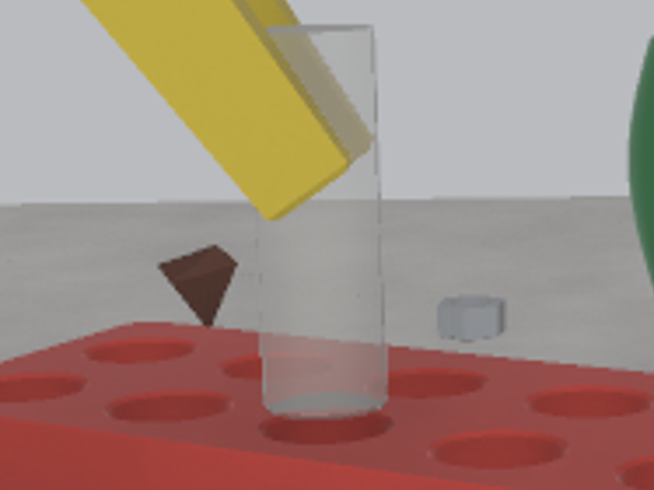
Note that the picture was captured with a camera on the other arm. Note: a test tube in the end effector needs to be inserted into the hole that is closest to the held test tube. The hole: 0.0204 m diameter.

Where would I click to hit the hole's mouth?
[325, 425]

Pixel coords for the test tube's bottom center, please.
[325, 406]

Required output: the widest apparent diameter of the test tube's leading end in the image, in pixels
111

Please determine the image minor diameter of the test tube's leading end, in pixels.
28

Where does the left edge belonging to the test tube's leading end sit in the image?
[270, 408]

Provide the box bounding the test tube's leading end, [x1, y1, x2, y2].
[270, 392, 381, 420]

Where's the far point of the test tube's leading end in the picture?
[325, 392]

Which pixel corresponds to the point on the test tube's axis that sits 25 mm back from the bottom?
[319, 252]

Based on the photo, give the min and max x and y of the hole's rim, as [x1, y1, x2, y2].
[262, 409, 388, 443]

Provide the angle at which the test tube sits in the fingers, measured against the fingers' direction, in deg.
34

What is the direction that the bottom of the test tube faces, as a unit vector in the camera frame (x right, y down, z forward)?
[0.03, 0.98, 0.21]

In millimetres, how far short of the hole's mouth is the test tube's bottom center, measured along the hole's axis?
3 mm

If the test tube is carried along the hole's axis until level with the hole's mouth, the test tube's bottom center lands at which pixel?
[326, 424]

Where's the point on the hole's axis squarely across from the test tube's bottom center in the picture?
[325, 407]

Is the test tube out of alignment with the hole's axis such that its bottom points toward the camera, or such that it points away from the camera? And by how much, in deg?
0 degrees
